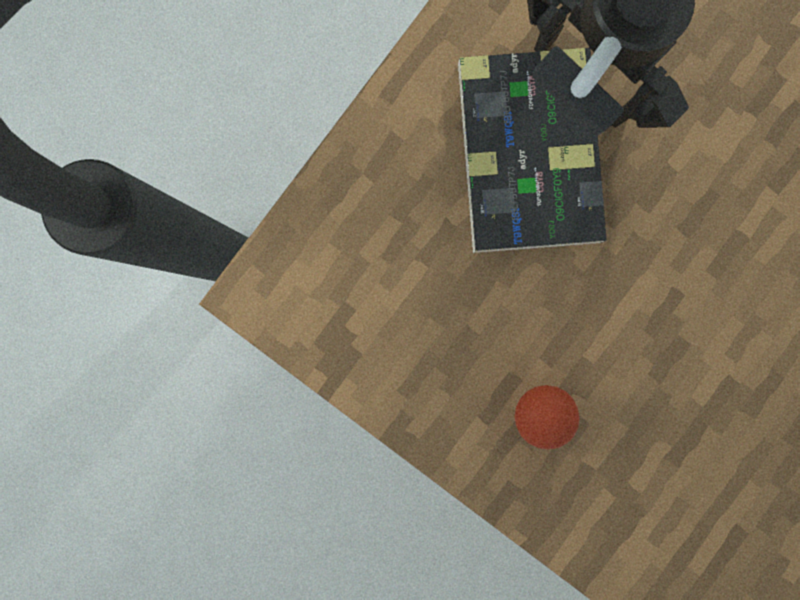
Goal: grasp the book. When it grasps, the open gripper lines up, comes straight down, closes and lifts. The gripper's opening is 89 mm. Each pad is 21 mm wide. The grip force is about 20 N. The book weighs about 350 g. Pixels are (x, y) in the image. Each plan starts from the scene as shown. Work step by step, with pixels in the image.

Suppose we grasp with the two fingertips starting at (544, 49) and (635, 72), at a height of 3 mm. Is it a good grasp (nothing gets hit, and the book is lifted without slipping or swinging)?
Way in: a finger hits the book at (539, 53).
Answer: No

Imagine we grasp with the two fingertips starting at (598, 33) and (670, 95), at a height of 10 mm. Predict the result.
Way in: clear.
Between the pads: nothing. They close 9 mm to the side of it.
Answer: The fingers miss it, and close on air.
